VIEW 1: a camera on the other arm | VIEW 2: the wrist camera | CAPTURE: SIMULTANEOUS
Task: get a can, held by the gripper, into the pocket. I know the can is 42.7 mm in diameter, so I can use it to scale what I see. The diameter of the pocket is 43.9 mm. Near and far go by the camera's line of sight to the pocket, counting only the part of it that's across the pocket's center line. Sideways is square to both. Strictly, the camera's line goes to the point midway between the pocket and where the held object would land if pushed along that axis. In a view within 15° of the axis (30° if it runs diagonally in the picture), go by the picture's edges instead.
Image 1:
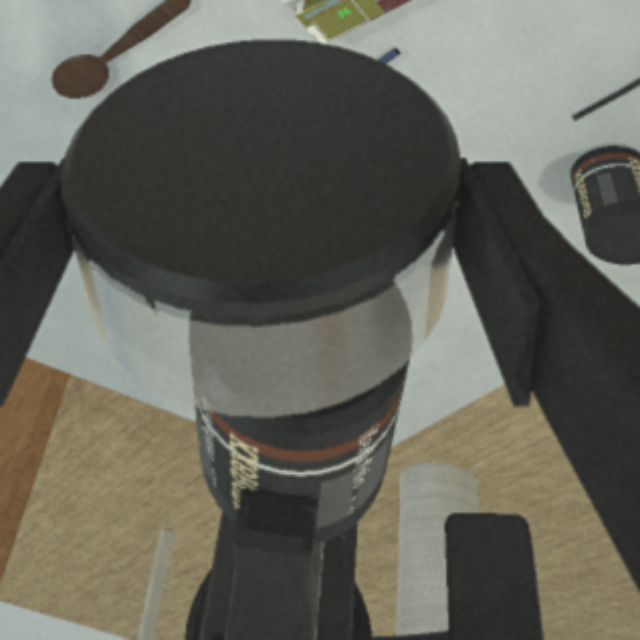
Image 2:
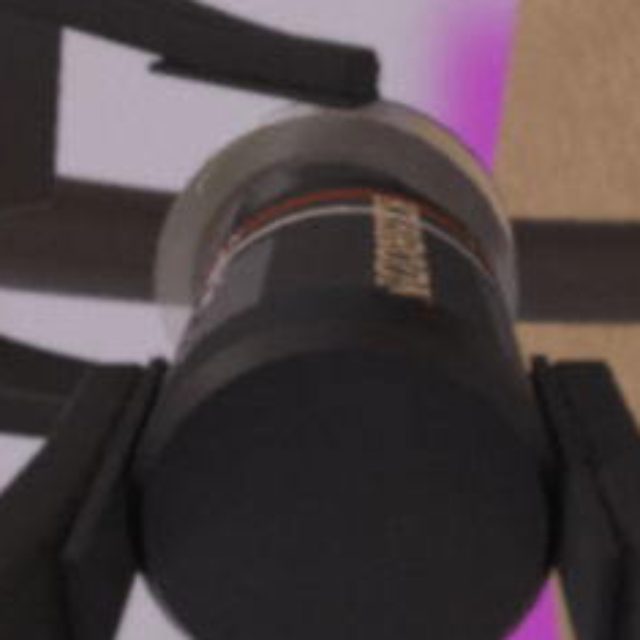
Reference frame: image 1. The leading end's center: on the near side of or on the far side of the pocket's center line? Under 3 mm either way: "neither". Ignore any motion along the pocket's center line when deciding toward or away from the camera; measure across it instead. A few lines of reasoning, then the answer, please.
Image 1: leading end at x=300, y=316, pocket at x=268, y=251
Image 2: leading end at x=351, y=317, pocket at x=332, y=294
Let g be the gap along the axis, d the offset away from image 1's camera, and s the offset to the right in image 1
s ≈ 5.2 mm
In image 1 it looks 12.2 mm out along the axis: 0.69 g - 0.73 d + 0.02 s = 12.2
In image 2 it looks 3.7 mm across the axis (right is positive): 0.98 d - 0.22 s = 3.7
Solving: g = 22.8 mm, d = 4.9 mm
Final answer: Far side
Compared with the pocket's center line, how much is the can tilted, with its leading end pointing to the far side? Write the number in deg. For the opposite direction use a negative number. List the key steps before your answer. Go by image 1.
Leading end at x=300, y=316
50 mm back along its center line: x=293, y=442
If it were straight, that would be at x=307, y=466
The difference has a component of 23.9 px to the far side
At about 4.33 px/mm, that's 23.9 / 4.33 = 5.5 mm
Its rear end leans asin(5.5 / 50) = 6° that way, so its leading end points to the near side
Final answer: -6
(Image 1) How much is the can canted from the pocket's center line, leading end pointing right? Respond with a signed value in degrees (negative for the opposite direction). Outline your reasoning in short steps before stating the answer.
Leading end at x=300, y=316
50 mm back along its center line: x=293, y=442
If it were straight, that would be at x=307, y=466
The difference has a component of 12.4 px left
At about 4.43 px/mm, that's 12.4 / 4.43 = 2.8 mm
Its rear end leans asin(2.8 / 50) = 3° that way, so its leading end points right
Final answer: +3
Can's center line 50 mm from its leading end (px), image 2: x=344, y=525
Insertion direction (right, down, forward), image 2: [0.10, -0.20, 0.97]
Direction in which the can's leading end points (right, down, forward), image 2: [0.00, -0.28, 0.96]
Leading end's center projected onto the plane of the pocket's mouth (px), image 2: x=367, y=270
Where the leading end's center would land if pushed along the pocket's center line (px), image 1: x=297, y=228
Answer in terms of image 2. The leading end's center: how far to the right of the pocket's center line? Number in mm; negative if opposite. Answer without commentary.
+3.9
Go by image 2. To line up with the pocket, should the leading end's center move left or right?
Left
